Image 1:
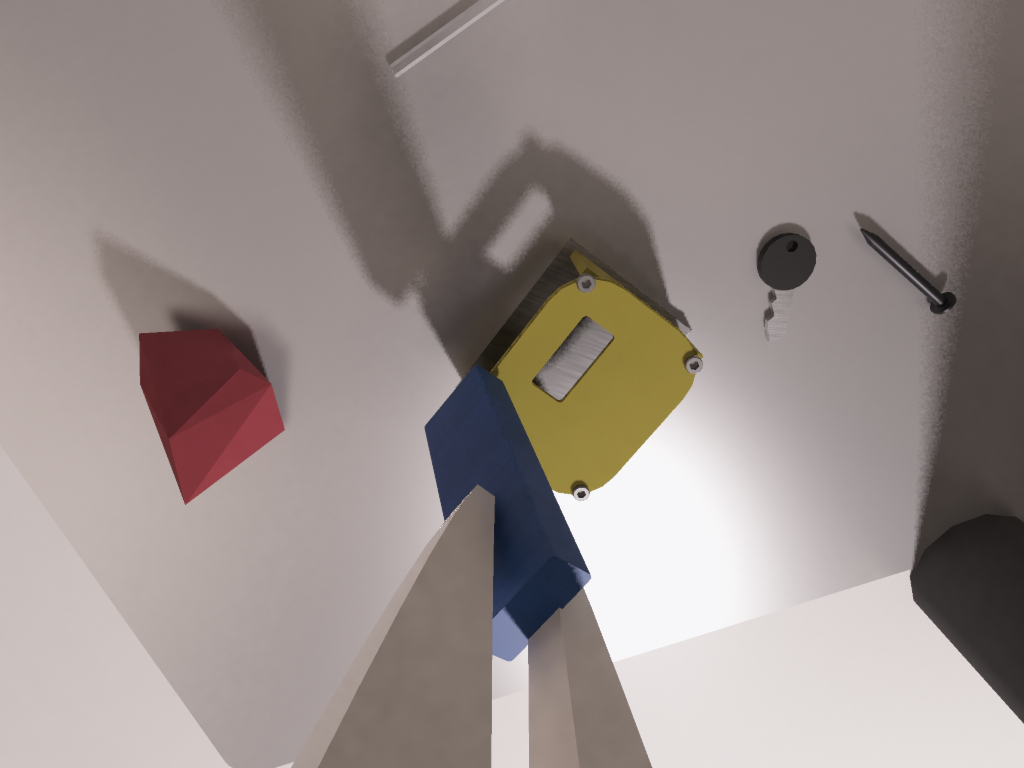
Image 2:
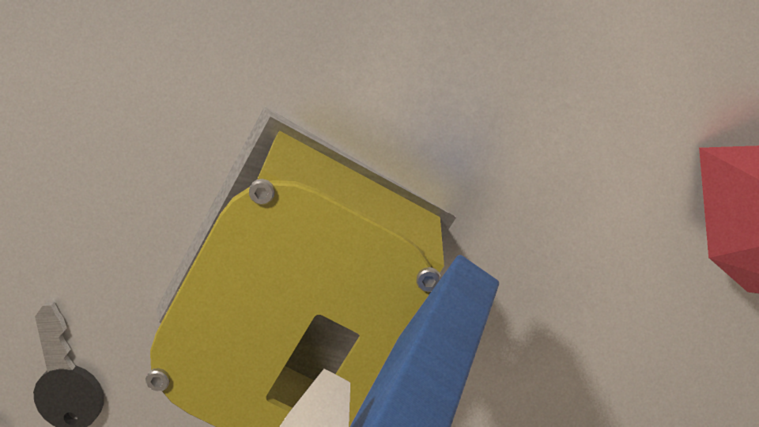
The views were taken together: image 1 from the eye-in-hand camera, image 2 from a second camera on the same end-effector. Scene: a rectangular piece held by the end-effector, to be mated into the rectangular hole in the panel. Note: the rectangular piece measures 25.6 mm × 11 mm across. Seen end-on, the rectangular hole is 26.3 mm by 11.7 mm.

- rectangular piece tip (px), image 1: (463, 405)
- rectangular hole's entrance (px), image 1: (572, 360)
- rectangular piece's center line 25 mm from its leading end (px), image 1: (478, 450)
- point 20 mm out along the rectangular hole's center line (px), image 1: (580, 384)
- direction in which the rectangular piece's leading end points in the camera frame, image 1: [-0.22, -0.45, 0.87]
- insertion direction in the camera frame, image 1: [-0.03, -0.34, 0.94]
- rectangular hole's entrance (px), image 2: (312, 368)
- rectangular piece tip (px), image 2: (447, 312)
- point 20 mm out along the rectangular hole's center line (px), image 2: (303, 416)
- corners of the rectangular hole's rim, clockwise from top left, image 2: (316, 312), (362, 335), (308, 421), (263, 399)
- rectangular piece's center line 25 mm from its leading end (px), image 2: (426, 358)
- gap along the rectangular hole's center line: 3.6 mm
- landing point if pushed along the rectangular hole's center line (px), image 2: (447, 304)
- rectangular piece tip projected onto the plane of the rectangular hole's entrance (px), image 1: (464, 400)
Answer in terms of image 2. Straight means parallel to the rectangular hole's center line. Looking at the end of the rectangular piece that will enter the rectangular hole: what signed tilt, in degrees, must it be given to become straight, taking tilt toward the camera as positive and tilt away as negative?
5°
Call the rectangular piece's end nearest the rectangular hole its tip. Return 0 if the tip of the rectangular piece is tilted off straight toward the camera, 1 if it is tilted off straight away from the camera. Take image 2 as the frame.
1
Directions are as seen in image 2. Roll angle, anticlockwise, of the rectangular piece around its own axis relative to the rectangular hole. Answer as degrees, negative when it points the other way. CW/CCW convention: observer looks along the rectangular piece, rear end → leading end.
-2
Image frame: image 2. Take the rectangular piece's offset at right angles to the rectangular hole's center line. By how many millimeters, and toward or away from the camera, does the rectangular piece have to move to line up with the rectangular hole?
18.2 mm away from the camera.
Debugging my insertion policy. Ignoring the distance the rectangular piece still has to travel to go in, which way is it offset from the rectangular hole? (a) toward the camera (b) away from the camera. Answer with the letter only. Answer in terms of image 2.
a
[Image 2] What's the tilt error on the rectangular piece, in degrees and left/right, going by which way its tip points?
12° right
